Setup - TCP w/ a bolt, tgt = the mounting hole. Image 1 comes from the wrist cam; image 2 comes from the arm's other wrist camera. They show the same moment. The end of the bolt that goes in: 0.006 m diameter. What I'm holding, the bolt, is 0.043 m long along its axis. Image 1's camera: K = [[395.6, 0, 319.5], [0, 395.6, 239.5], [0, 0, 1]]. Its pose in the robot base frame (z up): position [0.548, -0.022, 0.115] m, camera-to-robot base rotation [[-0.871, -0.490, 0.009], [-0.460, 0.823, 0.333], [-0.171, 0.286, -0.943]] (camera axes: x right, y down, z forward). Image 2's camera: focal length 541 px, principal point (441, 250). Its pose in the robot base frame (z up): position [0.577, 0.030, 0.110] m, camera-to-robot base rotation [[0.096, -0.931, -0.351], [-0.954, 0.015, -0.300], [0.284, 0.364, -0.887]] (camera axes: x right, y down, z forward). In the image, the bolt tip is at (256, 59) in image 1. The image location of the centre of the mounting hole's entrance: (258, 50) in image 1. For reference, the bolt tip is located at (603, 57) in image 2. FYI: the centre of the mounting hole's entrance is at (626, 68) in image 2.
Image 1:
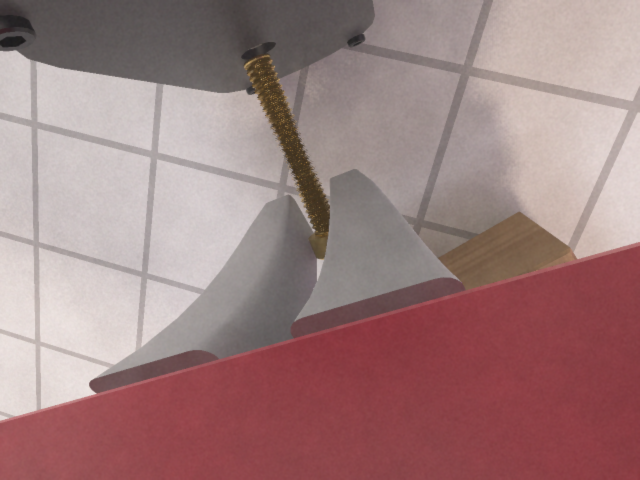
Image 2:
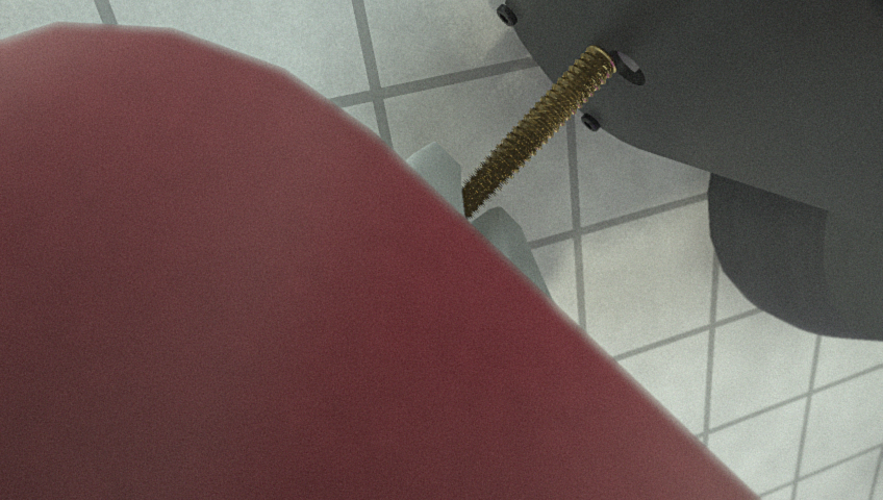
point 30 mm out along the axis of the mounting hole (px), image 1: (317, 197)
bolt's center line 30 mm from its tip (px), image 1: (313, 197)
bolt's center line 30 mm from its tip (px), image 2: (470, 198)
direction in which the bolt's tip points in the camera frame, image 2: [0.69, -0.72, -0.09]
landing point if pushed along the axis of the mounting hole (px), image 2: (604, 56)
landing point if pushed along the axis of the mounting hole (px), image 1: (256, 58)
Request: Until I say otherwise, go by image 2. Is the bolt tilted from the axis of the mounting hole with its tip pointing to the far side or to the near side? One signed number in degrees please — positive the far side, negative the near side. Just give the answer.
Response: -1
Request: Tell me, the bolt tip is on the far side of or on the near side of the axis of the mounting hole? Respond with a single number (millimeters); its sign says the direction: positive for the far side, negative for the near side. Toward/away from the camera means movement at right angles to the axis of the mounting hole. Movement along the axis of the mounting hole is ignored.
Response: 2.7
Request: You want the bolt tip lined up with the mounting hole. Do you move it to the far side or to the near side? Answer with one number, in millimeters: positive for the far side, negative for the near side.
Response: -2.7
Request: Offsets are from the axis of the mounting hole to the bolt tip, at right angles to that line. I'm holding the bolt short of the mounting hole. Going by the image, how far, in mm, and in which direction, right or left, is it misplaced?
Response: 3.7 mm, left
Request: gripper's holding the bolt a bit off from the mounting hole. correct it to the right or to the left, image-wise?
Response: to the right
